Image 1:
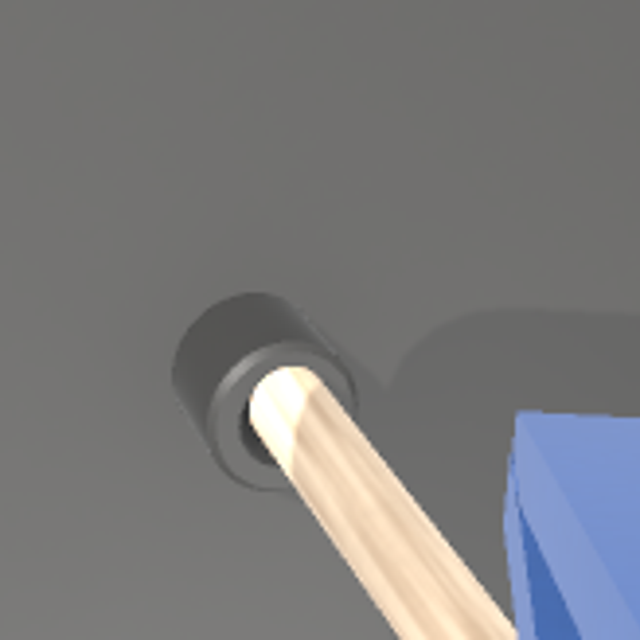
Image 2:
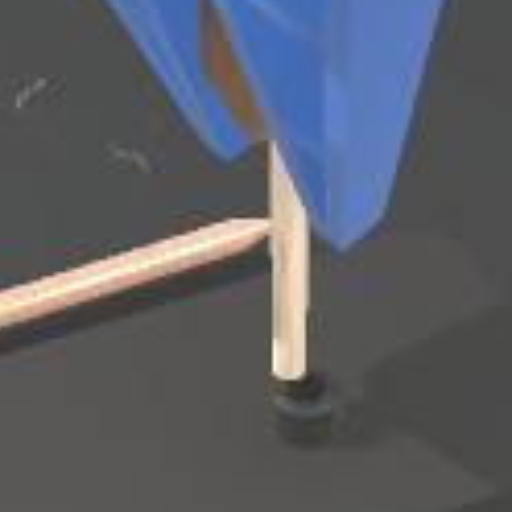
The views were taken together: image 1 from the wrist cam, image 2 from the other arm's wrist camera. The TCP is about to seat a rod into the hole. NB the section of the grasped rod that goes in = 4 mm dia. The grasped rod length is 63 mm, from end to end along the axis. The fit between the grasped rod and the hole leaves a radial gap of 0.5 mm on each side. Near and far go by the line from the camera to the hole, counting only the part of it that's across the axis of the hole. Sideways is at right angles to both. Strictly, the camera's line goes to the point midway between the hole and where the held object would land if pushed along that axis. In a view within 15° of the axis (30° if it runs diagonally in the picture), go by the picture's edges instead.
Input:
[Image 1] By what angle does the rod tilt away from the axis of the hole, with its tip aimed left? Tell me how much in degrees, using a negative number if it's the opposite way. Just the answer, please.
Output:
0.0
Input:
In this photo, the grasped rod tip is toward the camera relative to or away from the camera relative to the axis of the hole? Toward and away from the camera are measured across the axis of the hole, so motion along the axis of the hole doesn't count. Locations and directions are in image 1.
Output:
toward
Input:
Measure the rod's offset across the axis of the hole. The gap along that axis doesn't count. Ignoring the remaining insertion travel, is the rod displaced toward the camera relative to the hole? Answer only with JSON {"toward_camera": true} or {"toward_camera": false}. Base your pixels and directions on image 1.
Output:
{"toward_camera": true}
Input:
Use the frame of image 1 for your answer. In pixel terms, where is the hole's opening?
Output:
[285, 420]
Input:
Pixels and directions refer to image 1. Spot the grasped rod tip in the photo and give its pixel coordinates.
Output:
[287, 404]
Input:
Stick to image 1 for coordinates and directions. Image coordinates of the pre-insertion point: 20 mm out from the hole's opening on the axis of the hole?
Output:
[435, 627]
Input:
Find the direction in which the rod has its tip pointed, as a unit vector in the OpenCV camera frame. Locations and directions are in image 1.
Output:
[-0.31, -0.17, 0.94]
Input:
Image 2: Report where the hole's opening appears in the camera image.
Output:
[306, 388]
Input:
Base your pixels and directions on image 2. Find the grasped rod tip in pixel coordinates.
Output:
[289, 368]
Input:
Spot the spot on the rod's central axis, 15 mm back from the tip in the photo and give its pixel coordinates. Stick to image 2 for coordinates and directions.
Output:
[289, 279]
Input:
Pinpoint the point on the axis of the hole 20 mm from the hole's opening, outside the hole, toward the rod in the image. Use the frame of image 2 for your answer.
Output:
[307, 269]
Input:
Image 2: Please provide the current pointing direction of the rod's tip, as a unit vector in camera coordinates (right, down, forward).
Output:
[0.13, 0.74, 0.66]
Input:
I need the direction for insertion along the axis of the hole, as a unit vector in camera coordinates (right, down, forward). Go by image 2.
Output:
[0.13, 0.74, 0.66]
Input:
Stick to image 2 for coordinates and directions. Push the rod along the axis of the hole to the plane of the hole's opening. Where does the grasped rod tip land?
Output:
[289, 381]
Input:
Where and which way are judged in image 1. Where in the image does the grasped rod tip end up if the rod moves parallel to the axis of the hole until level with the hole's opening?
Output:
[272, 383]
